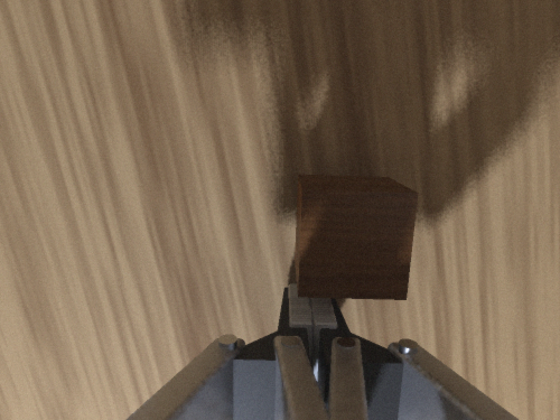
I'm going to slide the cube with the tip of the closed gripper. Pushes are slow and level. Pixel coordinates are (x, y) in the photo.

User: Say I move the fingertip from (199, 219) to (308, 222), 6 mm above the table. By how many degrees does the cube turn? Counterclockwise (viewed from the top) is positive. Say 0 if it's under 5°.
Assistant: 0
